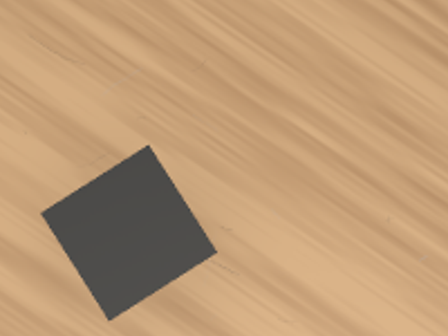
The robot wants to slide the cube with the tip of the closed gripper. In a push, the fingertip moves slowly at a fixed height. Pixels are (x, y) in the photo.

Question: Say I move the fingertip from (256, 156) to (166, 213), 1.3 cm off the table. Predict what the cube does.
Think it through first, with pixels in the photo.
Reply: In the photo, it goes mostly left.
The center of mass is at (131, 236).
The push's line passes through the center of mass.
Pushing left, through the center of mass, slides it with almost no turn.
Answer: It slides along with almost no turn.
